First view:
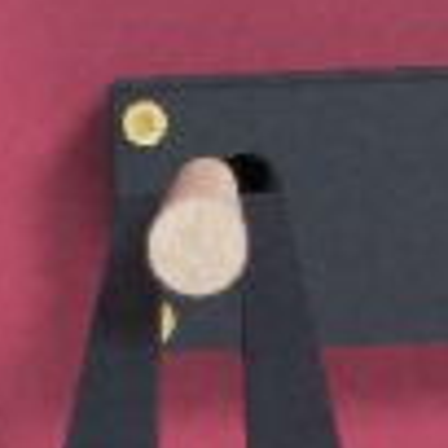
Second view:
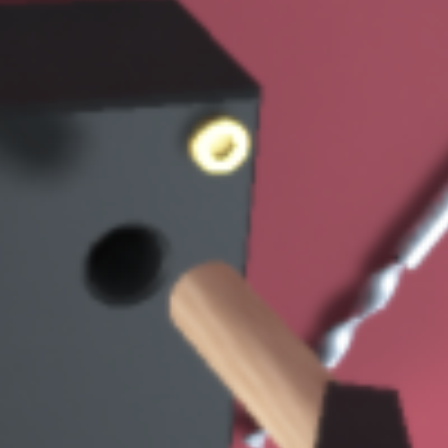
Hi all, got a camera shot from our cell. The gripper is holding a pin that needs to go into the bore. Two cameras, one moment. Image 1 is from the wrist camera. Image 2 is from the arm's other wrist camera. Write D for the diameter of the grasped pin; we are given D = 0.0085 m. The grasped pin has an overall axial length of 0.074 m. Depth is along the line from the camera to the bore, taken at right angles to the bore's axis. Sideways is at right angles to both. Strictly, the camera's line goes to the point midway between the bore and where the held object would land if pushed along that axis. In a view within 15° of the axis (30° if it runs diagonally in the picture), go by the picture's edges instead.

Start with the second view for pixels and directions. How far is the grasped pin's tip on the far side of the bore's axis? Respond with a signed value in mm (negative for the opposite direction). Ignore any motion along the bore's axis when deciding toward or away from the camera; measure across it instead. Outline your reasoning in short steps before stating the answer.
Leading end at (206, 298), bore at (127, 265)
Gap along the axis ≈ 19.2 mm
Pushed straight in, it lands at (146, 217)
Its miss has a component of 27.7 px towards the camera
Scale that way ≈ 7.48 px/mm
Offset = 27.7 / 7.48 = 3.7 mm
Answer: -3.7
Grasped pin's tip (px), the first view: (205, 189)
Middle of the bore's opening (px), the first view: (244, 184)
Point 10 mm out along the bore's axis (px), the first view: (246, 193)
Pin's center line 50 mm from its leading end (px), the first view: (200, 222)
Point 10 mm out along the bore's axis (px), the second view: (157, 307)
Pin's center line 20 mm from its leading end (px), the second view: (290, 392)
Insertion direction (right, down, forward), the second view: [-0.41, -0.55, 0.73]
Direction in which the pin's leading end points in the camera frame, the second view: [-0.46, -0.53, 0.71]
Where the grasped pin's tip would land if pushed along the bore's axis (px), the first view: (205, 173)
